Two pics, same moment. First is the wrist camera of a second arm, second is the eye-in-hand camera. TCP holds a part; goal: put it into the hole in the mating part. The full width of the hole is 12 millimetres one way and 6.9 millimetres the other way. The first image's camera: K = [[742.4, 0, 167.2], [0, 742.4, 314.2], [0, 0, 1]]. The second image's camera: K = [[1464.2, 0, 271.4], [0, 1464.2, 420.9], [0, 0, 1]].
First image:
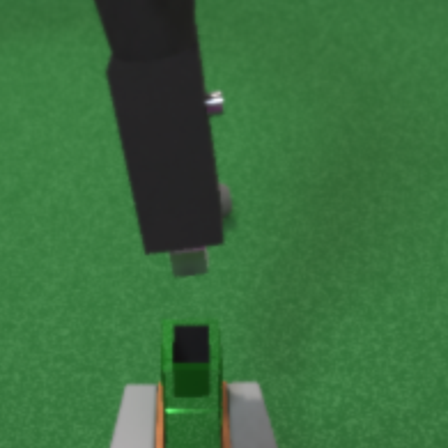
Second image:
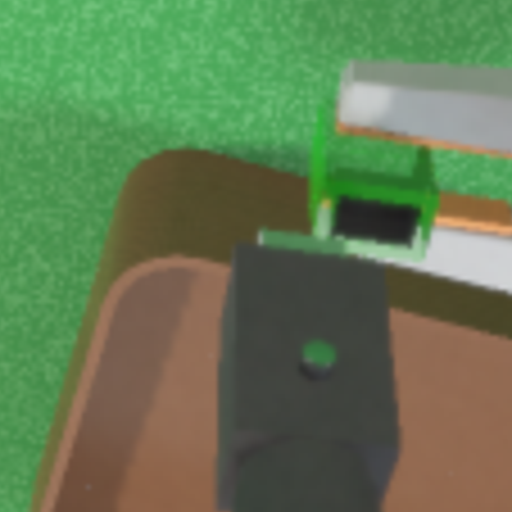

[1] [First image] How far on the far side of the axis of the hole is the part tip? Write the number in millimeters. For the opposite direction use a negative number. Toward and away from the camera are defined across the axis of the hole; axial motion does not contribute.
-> 11.1

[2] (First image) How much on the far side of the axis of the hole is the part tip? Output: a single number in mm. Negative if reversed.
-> 11.1

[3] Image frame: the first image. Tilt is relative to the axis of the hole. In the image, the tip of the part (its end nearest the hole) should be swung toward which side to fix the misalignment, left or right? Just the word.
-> left

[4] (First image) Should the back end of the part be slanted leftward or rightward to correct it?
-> It should be slanted rightward.
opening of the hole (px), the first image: [191, 343]
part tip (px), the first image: [191, 259]
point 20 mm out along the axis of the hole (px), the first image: [189, 249]
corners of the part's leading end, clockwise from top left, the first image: [175, 247], [206, 243], [207, 273], [174, 277]
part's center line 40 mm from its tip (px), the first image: [154, 49]
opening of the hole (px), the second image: [375, 221]
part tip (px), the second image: [298, 252]
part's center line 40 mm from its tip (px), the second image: [306, 476]
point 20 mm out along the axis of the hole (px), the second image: [383, 300]
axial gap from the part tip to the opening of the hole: 11.6 mm
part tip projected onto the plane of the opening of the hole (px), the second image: [297, 208]
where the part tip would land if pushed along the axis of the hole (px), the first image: [192, 310]

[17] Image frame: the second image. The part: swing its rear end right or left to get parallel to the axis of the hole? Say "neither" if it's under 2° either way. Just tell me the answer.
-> neither
